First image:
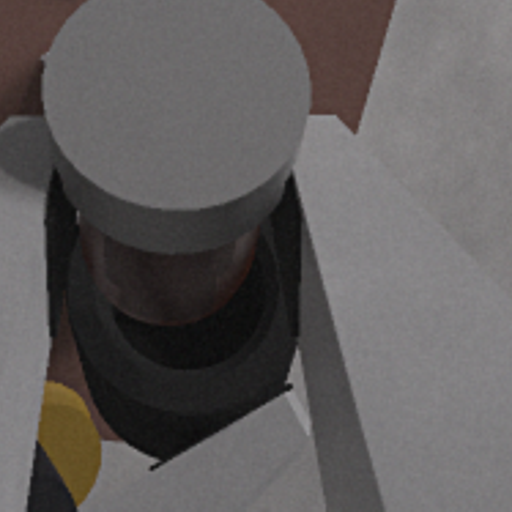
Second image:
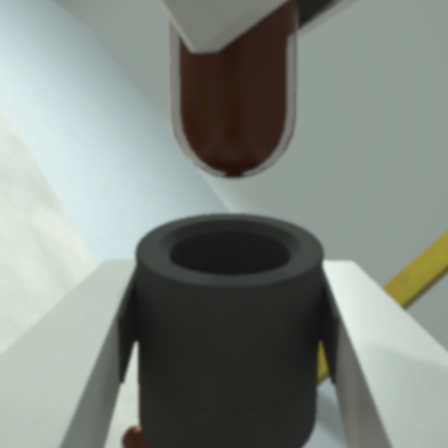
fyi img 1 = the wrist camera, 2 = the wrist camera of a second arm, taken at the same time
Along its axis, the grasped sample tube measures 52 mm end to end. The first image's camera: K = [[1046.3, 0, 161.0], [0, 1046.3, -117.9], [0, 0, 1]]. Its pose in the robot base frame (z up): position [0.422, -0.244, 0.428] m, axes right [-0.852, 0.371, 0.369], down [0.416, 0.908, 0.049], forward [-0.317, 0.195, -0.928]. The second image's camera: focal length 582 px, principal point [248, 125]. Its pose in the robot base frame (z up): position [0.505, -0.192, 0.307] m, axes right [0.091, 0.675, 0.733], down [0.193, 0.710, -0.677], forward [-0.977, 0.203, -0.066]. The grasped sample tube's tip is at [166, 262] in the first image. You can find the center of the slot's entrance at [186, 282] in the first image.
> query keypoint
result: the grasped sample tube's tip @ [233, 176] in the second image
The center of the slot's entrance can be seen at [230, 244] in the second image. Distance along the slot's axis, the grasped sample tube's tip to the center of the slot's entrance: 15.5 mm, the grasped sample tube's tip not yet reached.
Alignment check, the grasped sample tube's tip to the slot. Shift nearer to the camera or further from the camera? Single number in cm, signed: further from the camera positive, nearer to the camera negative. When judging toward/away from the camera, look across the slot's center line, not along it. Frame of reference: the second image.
0.37
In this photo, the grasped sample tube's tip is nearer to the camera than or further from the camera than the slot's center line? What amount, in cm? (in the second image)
Nearer, 0.37 cm
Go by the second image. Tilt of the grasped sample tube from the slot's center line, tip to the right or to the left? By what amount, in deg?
Right, 1°
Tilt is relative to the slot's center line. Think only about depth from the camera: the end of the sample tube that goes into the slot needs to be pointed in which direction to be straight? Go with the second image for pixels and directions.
Away from the camera
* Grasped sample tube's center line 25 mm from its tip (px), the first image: [170, 188]
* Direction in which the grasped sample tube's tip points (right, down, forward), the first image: [-0.02, 0.65, 0.76]
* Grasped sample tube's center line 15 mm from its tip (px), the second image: [233, 99]
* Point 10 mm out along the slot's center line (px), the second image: [230, 197]
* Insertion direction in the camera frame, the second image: [-0.02, 0.98, 0.19]
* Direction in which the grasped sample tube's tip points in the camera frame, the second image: [0.00, 0.99, 0.15]
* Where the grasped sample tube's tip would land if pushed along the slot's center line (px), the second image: [232, 251]
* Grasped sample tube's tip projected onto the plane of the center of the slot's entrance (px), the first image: [167, 296]
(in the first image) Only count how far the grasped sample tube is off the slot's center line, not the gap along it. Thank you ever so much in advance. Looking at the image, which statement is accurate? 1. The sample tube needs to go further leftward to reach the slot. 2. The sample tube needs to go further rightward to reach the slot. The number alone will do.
2
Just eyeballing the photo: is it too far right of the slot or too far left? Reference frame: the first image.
It's too far left.
